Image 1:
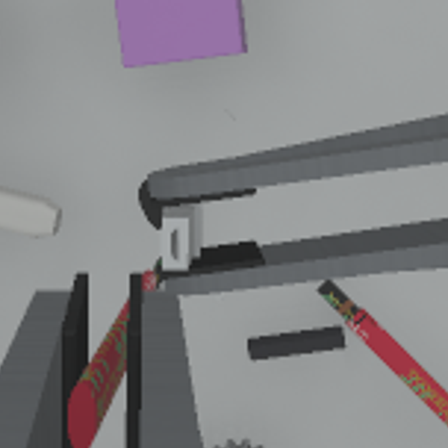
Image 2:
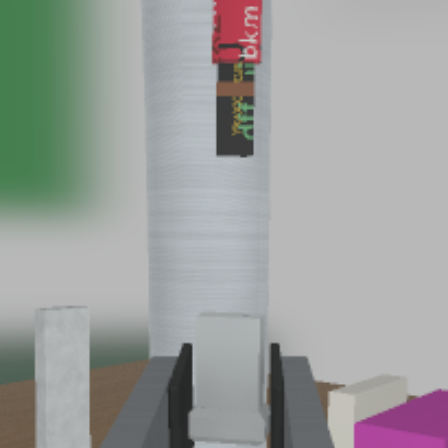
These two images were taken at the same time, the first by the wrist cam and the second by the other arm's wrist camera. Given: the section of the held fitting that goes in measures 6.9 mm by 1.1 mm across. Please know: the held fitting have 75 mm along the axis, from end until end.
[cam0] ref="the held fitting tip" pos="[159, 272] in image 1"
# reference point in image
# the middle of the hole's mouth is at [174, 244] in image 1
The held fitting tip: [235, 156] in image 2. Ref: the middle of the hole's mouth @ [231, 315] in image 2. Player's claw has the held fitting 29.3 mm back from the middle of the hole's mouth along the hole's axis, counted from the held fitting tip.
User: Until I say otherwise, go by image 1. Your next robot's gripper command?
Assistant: It's lined up and straight, so guide it straight in.
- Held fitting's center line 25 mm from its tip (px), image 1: [141, 306]
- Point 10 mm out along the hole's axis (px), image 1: [170, 253]
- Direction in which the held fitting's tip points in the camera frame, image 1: [0.10, -0.17, 0.98]
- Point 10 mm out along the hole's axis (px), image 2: [231, 262]
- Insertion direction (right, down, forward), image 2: [-0.02, 0.99, 0.13]
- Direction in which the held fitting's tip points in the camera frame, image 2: [-0.02, 0.99, 0.13]
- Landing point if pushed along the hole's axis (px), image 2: [233, 314]
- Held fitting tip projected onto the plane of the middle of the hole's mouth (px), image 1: [173, 242]
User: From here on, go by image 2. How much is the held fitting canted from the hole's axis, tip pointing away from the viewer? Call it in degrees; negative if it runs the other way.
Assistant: -0.4
